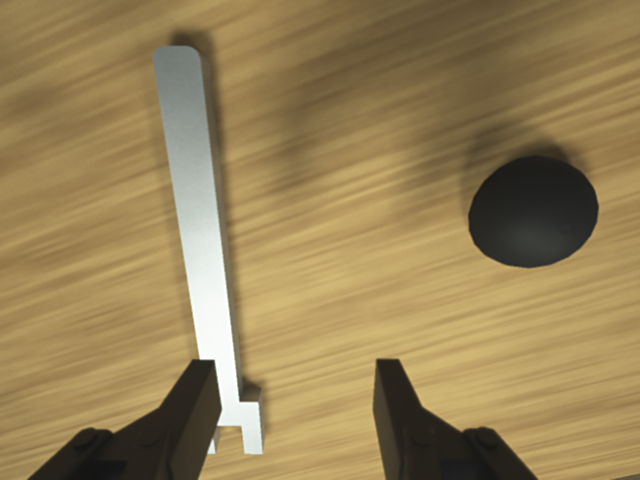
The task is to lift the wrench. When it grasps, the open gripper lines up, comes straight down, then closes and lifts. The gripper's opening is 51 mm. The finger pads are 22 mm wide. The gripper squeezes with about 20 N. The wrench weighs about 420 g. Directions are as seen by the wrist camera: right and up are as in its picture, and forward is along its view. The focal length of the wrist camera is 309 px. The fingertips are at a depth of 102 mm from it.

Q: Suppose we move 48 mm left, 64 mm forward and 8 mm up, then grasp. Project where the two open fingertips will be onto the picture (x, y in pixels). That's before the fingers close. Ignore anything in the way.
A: (168, 314) and (263, 314)

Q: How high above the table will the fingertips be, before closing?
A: 8 mm

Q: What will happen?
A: It's held firmly, and lifts cleanly.

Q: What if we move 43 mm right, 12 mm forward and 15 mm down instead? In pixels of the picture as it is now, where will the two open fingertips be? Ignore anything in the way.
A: (346, 411) and (485, 410)

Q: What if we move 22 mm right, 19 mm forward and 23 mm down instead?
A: (291, 422) and (421, 421)

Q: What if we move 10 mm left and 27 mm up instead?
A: (188, 304) and (343, 304)

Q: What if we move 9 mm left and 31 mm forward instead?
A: (222, 351) and (340, 351)

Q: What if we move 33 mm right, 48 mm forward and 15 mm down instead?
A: (319, 369) and (424, 369)

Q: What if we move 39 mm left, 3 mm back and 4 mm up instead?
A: (95, 377) and (254, 377)

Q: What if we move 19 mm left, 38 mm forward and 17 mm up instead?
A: (204, 307) and (317, 307)

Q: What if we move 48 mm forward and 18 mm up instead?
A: (251, 301) and (356, 300)
